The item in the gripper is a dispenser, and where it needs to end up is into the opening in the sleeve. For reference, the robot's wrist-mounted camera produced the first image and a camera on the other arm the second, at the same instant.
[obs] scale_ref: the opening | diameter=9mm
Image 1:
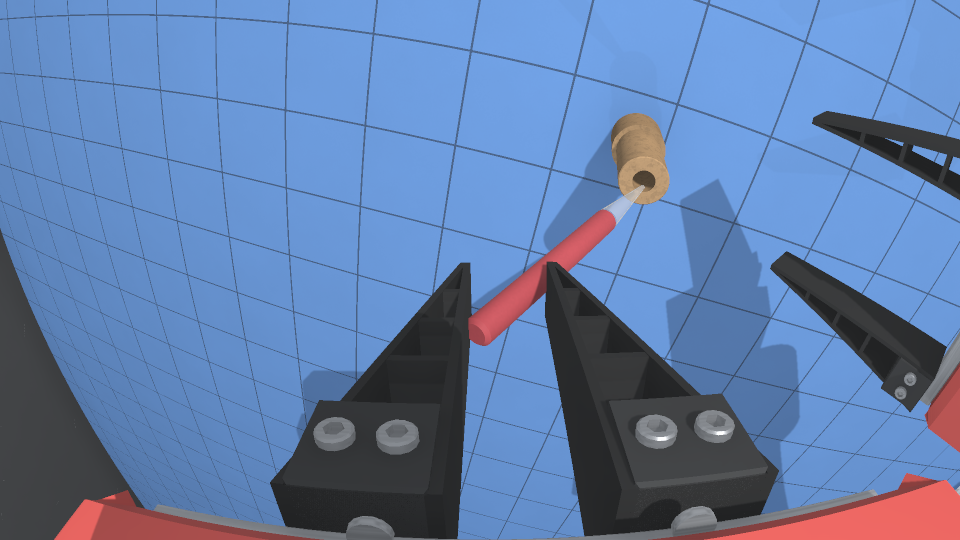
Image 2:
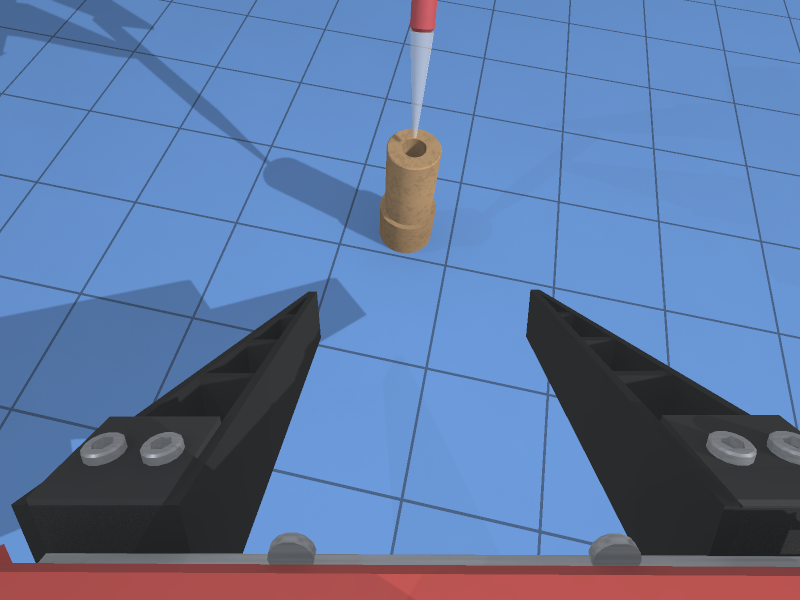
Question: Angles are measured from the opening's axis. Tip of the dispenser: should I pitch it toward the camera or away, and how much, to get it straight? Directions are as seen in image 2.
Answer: Away, 25°
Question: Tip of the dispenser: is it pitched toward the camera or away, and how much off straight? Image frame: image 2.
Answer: Toward, 25°
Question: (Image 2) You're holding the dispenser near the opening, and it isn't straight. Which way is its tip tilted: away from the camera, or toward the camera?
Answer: toward
